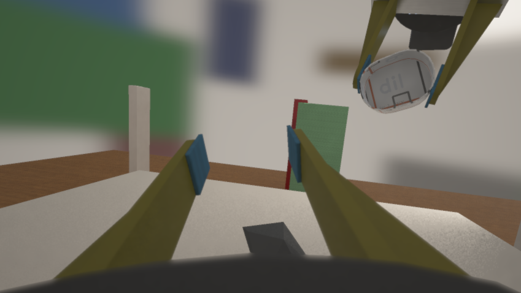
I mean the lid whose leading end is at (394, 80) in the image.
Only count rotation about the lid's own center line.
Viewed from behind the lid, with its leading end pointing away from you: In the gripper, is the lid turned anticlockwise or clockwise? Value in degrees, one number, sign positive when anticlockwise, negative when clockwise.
-31.8
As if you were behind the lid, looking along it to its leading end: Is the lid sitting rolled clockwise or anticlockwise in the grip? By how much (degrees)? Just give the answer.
Clockwise, 31.8°
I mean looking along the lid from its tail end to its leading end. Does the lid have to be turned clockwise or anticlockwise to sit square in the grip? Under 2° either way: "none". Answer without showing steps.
Anticlockwise
